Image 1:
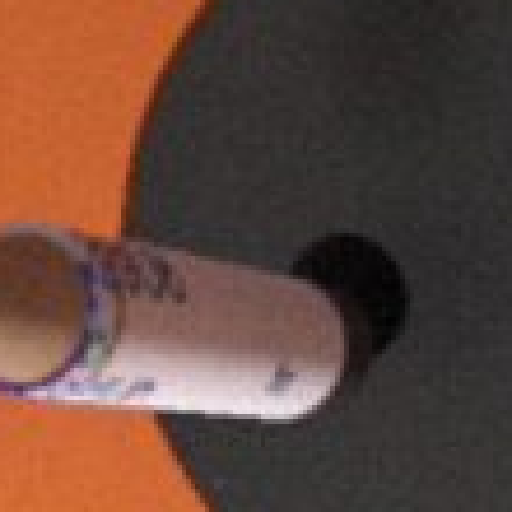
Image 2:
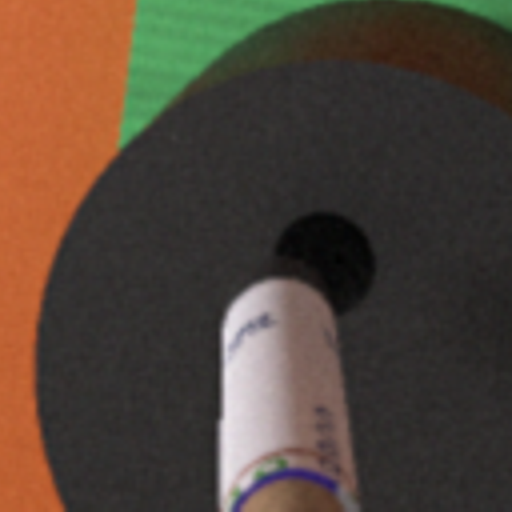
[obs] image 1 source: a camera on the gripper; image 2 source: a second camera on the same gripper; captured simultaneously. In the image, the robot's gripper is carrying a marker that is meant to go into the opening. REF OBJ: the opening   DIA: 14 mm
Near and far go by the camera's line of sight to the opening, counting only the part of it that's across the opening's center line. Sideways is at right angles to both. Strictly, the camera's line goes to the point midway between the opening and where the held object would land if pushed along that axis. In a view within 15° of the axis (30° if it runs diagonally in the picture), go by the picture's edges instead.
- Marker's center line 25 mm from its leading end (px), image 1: [207, 335]
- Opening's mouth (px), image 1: [346, 297]

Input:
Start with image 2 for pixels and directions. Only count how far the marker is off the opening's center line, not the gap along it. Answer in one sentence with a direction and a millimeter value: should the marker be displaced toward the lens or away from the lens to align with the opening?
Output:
It should be displaced 3.0 mm toward the lens.

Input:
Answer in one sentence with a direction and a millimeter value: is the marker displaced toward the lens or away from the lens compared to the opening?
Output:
It is displaced 3.0 mm away from the lens.
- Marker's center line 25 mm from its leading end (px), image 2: [283, 392]
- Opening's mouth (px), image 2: [324, 264]

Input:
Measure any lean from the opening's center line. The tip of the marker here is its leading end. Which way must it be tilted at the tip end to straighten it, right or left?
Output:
right

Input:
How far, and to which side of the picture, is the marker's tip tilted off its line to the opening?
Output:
12° to the left
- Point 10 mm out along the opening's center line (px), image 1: [308, 312]
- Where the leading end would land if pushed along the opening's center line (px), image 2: [298, 274]
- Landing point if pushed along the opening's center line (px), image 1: [360, 331]
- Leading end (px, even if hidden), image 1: [313, 352]
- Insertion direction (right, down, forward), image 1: [0.49, -0.16, 0.86]

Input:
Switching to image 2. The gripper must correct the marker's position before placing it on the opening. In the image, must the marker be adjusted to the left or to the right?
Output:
To the right

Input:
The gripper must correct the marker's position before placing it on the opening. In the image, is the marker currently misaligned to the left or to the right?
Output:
To the left
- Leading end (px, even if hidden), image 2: [278, 309]
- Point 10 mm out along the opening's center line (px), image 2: [309, 291]

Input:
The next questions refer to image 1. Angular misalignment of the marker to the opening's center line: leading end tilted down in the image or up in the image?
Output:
Down

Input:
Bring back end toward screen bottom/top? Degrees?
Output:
Toward screen bottom, 12°
